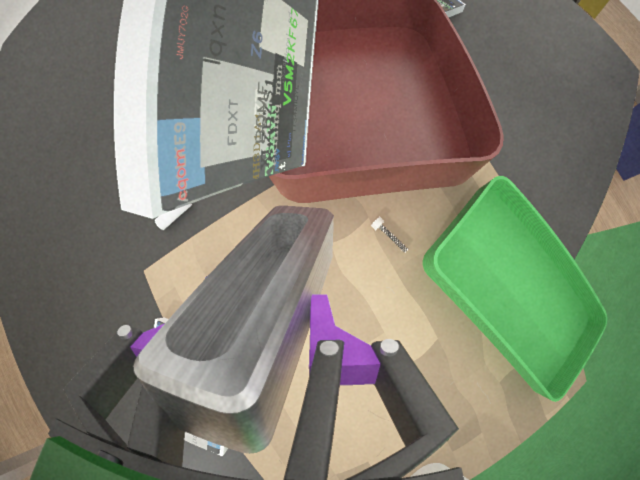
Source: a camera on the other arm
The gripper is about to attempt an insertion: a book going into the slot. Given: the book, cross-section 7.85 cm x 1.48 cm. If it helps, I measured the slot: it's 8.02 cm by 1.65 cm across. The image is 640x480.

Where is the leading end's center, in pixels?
(238, 178)
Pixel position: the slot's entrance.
(256, 259)
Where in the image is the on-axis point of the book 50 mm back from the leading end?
(246, 23)
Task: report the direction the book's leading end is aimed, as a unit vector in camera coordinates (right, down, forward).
[-0.08, 0.91, 0.40]
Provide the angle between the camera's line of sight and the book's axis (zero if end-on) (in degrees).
78°
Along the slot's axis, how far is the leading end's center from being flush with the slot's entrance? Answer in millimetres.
21.8 mm
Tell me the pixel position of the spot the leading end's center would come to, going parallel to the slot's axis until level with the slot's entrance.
(244, 240)
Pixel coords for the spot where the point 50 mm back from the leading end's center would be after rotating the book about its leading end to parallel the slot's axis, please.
(235, 22)
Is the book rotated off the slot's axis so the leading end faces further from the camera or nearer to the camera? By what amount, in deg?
Nearer, 1°
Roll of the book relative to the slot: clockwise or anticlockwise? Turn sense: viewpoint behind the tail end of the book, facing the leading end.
Clockwise
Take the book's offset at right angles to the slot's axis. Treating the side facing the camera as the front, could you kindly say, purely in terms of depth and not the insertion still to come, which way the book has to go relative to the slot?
Toward the front
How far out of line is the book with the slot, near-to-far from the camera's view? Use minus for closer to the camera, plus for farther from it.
+14.6 mm
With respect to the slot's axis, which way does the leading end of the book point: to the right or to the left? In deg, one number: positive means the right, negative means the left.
-4
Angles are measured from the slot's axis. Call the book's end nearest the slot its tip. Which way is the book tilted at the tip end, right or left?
Left
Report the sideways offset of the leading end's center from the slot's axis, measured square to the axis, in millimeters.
14.9 mm
